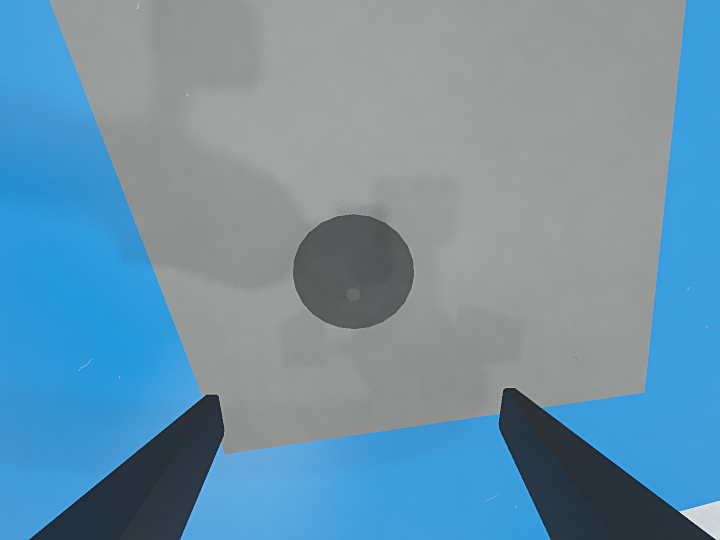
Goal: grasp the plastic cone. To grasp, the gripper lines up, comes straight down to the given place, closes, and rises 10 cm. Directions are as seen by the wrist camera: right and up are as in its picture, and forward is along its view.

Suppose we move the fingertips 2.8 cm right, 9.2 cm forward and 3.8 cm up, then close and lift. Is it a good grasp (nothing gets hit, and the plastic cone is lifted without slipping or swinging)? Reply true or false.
false

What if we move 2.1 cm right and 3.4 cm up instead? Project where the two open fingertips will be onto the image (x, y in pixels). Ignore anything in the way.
[285, 310] and [564, 304]

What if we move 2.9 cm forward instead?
[249, 384] and [472, 379]
